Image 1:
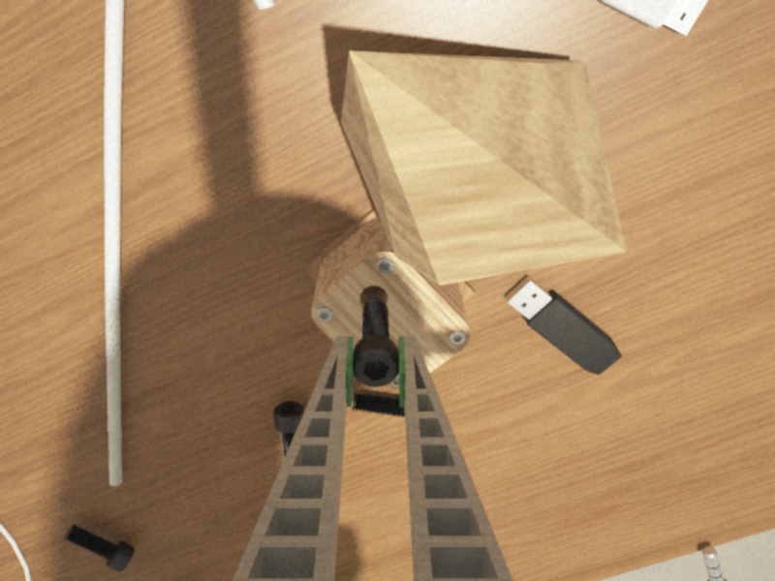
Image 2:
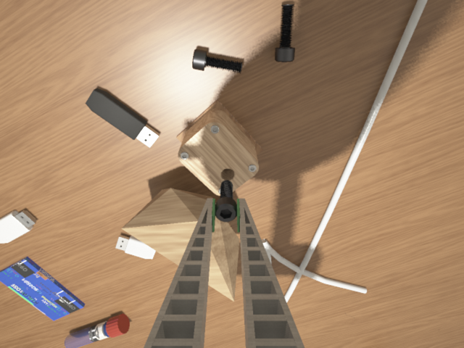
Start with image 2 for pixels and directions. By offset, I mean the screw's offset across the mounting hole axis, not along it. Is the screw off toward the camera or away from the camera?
away from the camera
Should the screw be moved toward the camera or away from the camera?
toward the camera
